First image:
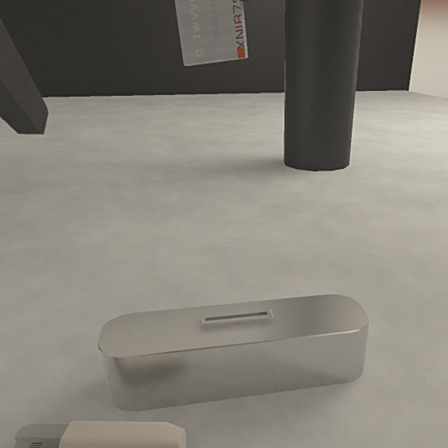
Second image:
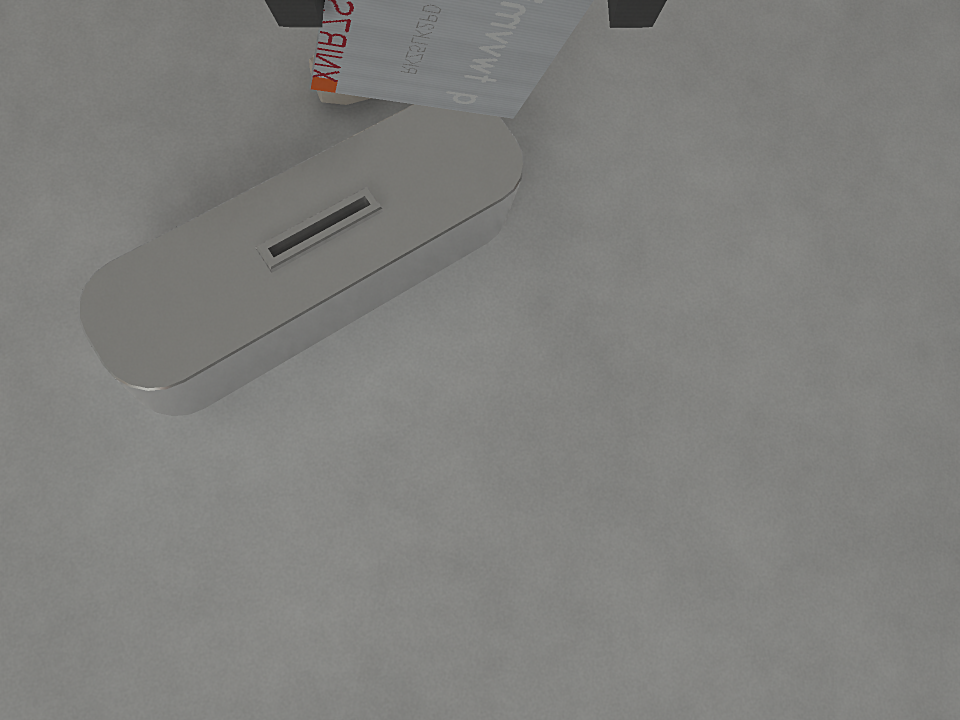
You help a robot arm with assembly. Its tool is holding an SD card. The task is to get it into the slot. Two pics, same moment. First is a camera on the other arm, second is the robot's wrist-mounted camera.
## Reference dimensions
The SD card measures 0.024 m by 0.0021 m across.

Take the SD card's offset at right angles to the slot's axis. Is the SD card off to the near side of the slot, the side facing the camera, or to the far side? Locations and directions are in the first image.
far
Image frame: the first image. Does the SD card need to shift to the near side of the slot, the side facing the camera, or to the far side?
near
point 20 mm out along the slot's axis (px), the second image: (315, 182)
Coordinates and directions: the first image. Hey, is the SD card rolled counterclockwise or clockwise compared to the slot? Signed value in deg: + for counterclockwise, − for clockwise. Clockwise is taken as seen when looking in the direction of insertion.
-34
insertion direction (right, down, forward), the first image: [-0.02, 0.86, 0.52]
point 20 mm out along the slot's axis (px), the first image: (234, 269)
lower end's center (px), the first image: (215, 61)
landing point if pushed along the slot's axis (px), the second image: (389, 325)
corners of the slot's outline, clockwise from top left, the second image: (267, 248), (364, 195), (370, 204), (273, 257)
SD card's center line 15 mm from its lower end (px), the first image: (209, 10)
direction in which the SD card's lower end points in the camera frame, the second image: [-0.27, 0.18, 0.95]
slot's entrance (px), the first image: (236, 316)
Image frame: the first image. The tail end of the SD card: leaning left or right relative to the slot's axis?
left
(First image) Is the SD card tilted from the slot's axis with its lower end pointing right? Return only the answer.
yes
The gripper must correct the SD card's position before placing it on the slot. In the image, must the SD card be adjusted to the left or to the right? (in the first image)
To the right
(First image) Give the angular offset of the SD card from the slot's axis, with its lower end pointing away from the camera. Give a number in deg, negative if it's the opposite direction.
-8
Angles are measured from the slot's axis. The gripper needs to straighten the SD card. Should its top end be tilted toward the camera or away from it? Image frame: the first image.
toward
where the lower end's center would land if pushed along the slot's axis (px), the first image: (226, 285)
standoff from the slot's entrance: 85.9 mm
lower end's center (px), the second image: (415, 96)
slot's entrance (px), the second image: (320, 226)
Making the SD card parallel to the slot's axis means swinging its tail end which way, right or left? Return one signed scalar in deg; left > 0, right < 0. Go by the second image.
7
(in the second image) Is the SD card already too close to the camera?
Yes
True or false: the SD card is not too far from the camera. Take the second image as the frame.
True
